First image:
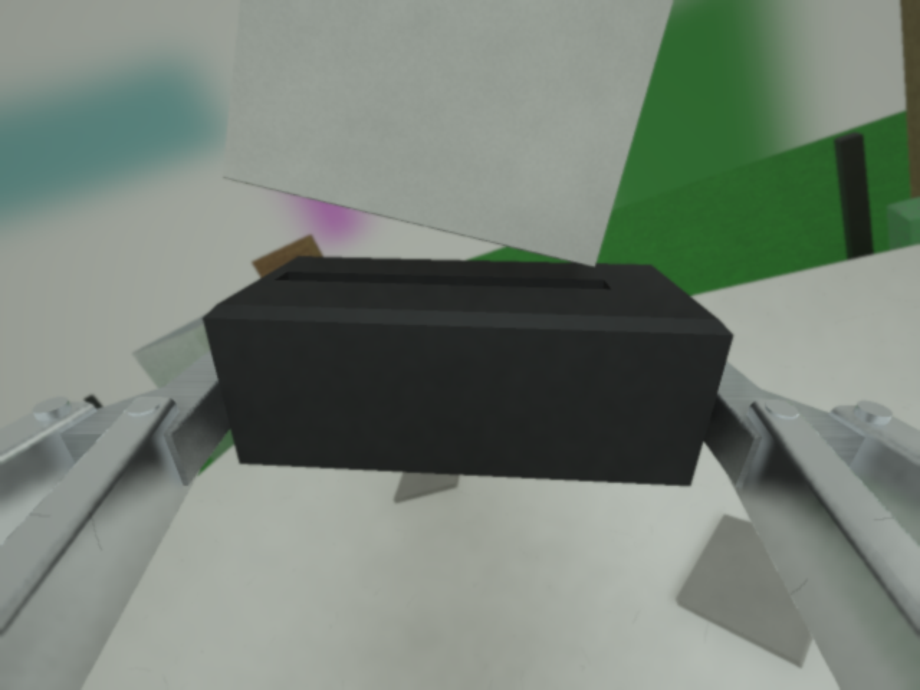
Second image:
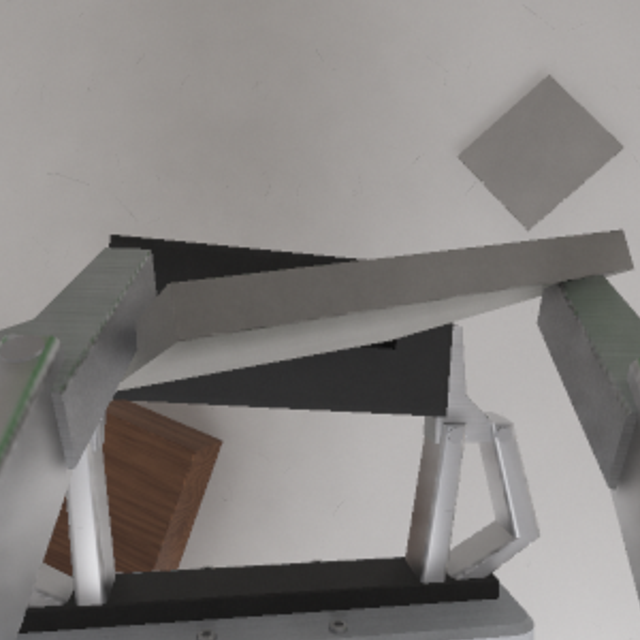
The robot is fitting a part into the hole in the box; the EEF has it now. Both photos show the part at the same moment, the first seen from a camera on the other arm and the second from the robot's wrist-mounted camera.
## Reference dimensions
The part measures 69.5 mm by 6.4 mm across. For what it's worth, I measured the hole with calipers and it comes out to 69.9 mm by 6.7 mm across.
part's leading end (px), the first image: (425, 226)
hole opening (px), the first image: (441, 280)
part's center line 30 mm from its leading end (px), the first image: (460, 54)
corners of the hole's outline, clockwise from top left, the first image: (274, 280), (287, 271), (604, 279), (611, 289)
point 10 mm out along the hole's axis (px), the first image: (440, 232)
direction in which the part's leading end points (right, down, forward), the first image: [-0.23, 0.95, 0.22]
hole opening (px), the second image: (265, 326)
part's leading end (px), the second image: (258, 351)
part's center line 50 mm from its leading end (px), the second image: (344, 315)
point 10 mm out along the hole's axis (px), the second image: (269, 328)
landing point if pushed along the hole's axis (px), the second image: (255, 347)
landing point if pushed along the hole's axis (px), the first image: (427, 287)
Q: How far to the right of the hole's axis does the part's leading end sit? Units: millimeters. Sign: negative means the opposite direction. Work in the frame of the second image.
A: -2.7
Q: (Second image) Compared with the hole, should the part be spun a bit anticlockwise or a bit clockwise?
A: clockwise
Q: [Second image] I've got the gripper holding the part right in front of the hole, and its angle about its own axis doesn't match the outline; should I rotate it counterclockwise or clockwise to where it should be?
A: Rotate it 14° clockwise.
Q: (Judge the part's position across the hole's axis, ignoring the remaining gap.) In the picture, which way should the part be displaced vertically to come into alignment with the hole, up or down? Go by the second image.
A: Up
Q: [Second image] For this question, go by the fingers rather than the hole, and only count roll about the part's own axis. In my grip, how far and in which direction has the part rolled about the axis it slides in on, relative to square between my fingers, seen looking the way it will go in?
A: 15° counterclockwise
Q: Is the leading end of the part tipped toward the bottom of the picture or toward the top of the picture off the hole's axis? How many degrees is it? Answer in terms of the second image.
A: down, 11 degrees
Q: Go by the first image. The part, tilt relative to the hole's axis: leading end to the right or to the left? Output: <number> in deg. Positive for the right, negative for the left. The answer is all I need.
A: -13
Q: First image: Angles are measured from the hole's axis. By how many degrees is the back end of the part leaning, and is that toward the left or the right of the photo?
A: 13°, toward the right.
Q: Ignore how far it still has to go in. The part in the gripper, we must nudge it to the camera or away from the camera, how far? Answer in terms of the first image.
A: Away from the camera, 5.1 mm.
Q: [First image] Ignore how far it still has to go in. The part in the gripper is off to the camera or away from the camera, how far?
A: To the camera, 5.1 mm.
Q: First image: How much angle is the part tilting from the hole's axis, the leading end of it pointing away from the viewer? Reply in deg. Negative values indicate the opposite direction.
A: -11
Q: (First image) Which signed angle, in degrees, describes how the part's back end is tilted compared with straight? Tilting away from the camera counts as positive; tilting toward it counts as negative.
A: +11°
